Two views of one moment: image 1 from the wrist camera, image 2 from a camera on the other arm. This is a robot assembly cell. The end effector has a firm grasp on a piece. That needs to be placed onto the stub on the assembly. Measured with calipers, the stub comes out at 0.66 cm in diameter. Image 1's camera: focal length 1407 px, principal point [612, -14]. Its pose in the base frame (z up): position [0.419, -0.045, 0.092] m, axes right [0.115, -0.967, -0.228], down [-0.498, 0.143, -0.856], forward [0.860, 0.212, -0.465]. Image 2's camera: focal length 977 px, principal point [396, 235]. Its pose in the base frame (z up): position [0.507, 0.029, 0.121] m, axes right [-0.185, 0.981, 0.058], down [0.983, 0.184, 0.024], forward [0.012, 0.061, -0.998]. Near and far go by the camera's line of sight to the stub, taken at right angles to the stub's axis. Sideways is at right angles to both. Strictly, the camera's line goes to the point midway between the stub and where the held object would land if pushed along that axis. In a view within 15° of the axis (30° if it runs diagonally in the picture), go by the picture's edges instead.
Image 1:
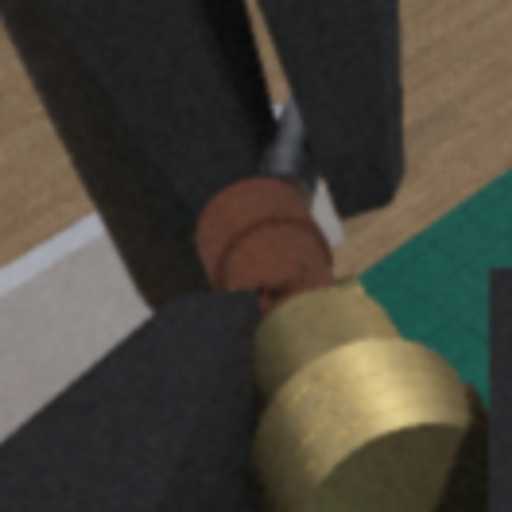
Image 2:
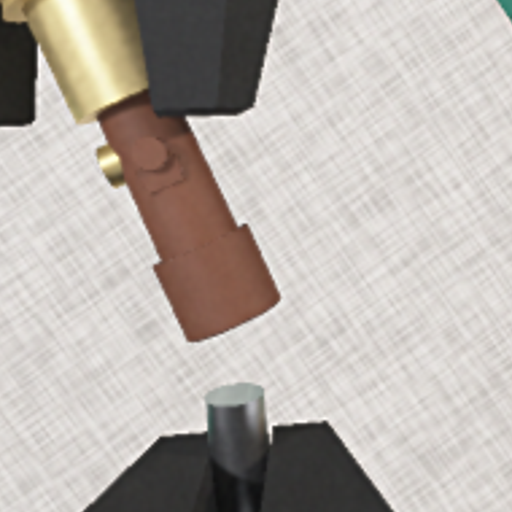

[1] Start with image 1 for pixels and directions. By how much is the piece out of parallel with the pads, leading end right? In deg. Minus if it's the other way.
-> -20

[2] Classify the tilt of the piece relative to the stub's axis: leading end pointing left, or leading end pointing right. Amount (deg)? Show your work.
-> Leading end at [253, 229]
30 mm back along its center line: [336, 388]
If it were straight, that would be at [193, 399]
The difference has a component of 132.7 px right
At about 13.08 px/mm, that's 132.7 / 13.08 = 10.1 mm
Its tail end leans asin(10.1 / 30) = 20° that way, so its leading end points left
=> 20° left

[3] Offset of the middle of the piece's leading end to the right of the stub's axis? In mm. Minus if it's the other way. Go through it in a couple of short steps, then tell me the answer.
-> Leading end at [253, 229], stub at [281, 201]
Gap along the axis ≈ 8.7 mm
Pushed straight on, it lands at [266, 192]
Its miss has a component of 16.7 px left
Scale that way ≈ 9.89 px/mm
Offset = 16.7 / 9.89 = 1.7 mm
=> -1.7
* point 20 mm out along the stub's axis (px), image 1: [251, 293]
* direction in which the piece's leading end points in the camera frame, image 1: [-0.44, -0.27, 0.86]
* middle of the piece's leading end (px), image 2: [235, 320]
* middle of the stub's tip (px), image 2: [234, 394]
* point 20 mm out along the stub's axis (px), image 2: [215, 214]
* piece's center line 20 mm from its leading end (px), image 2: [154, 146]
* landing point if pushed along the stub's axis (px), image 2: [243, 397]

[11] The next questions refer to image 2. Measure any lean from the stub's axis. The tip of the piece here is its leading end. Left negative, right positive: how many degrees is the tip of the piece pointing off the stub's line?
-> 18°

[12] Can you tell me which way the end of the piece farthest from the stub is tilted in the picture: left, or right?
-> Left

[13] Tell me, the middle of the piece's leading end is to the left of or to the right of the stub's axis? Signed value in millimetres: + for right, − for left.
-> +1.0

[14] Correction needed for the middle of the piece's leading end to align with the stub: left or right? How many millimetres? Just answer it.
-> 1.0 mm left
